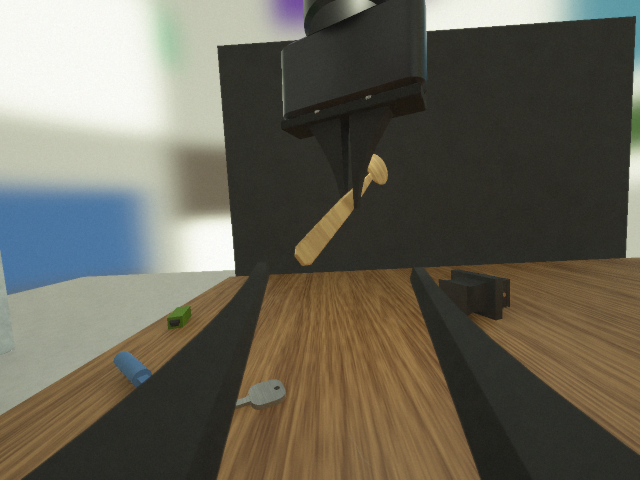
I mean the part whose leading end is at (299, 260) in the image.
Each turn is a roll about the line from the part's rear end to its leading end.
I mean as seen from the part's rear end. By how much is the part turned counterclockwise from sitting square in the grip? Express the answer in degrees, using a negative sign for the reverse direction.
-24
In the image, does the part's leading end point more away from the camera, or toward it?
toward
